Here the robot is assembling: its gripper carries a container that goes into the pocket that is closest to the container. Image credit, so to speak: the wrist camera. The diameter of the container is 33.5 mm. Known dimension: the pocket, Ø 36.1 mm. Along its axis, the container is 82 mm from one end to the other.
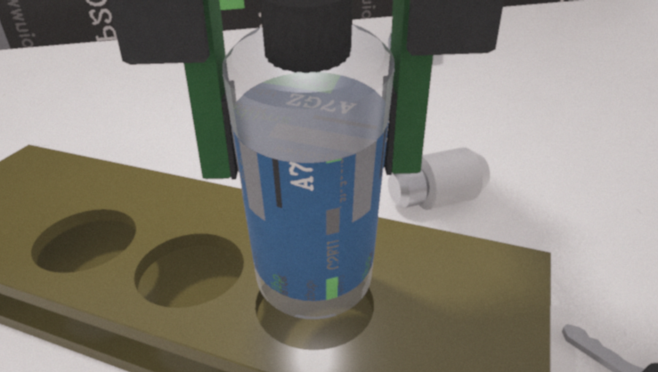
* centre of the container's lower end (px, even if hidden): (313, 273)
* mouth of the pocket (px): (314, 301)
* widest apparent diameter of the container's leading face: 100 px
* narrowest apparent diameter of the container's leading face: 80 px
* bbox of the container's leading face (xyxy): [263, 236, 363, 316]
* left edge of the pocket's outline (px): (255, 303)
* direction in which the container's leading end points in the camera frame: [0.03, 0.71, 0.71]
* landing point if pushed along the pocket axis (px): (314, 299)
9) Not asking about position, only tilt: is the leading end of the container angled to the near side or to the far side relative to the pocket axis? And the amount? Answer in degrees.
far side, 9°
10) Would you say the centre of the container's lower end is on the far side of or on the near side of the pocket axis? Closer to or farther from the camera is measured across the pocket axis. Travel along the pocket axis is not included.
far side
